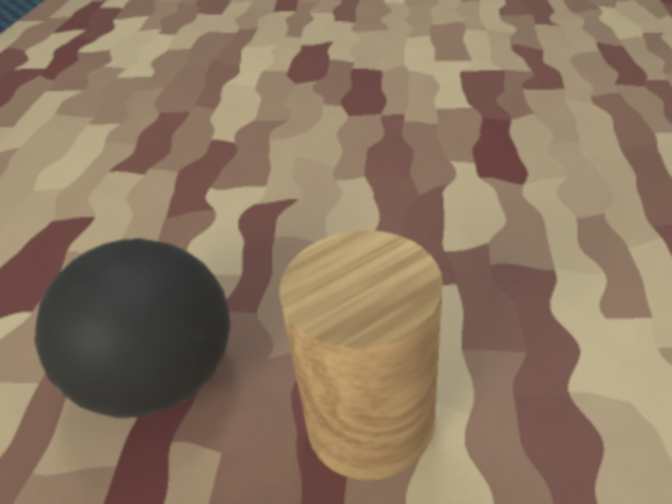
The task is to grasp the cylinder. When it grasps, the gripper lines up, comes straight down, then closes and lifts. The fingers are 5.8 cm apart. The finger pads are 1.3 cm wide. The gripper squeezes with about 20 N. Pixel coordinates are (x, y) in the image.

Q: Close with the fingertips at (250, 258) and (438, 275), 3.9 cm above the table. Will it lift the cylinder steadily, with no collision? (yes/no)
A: no
